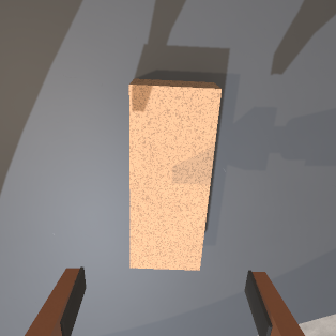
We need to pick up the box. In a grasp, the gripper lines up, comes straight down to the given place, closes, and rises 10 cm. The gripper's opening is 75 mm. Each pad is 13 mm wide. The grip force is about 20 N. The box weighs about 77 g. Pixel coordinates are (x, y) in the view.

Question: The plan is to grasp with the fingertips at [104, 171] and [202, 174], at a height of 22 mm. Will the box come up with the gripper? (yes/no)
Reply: no
